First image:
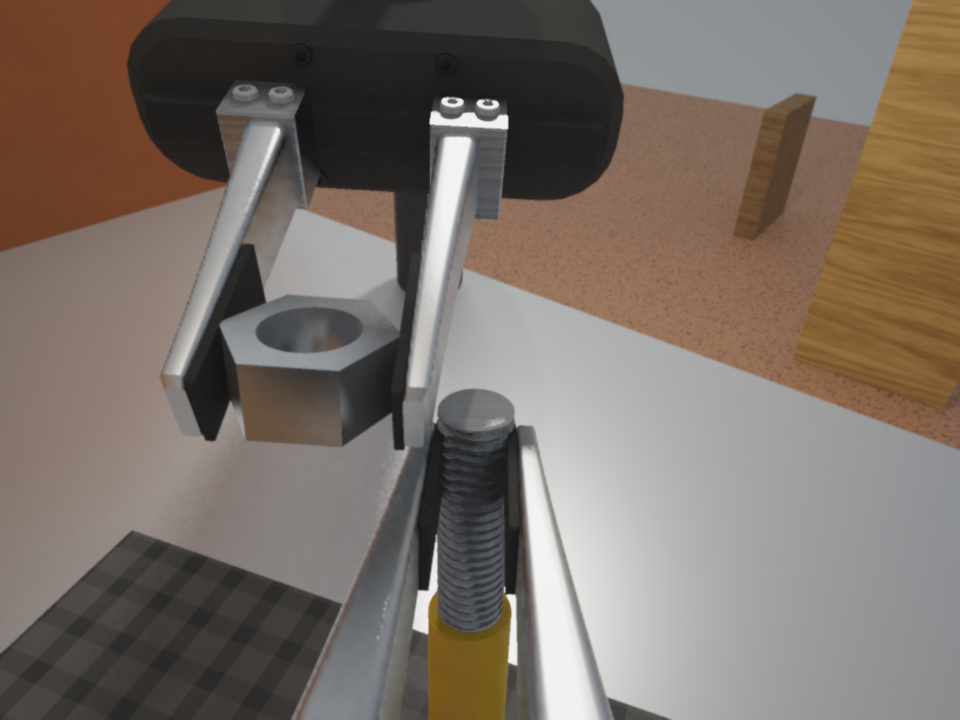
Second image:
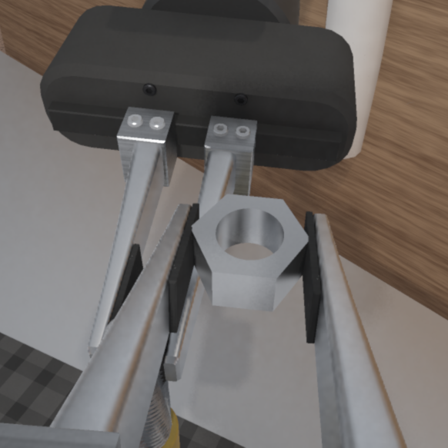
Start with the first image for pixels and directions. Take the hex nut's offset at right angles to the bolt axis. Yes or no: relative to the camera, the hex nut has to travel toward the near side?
No
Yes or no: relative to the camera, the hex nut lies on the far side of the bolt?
No
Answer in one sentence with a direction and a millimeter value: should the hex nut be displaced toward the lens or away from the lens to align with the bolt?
It should be displaced 13.2 mm away from the lens.
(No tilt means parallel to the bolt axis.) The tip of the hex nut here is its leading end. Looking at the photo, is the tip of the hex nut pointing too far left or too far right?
It's pointing too far left.
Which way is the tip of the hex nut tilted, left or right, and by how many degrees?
Left, 2 degrees
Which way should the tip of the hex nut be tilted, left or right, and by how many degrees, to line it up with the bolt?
Right, 2 degrees
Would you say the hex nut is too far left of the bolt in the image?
Yes
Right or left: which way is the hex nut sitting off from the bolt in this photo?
left
